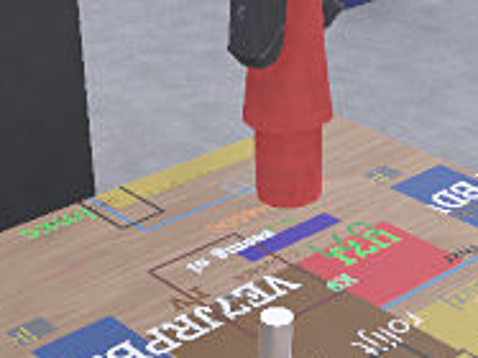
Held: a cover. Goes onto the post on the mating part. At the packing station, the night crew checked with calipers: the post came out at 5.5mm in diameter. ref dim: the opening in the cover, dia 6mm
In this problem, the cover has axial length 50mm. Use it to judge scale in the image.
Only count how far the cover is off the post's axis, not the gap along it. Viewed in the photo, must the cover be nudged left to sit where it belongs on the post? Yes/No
Yes

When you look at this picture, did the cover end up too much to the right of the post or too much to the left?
right

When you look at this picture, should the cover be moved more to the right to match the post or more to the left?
left

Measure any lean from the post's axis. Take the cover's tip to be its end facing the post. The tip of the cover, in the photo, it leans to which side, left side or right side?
right

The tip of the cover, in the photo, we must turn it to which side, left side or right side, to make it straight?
left

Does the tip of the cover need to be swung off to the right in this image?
No.
